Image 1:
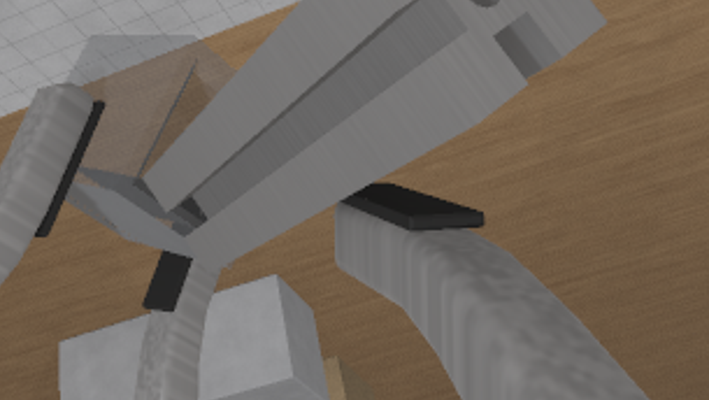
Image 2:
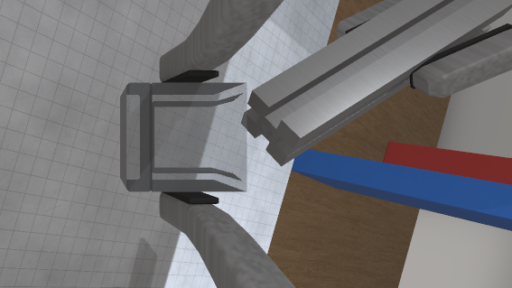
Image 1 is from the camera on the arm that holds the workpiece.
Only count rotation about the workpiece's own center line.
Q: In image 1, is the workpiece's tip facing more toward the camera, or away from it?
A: away
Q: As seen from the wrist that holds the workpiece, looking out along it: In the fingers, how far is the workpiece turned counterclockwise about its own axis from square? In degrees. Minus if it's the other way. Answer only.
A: +29.3
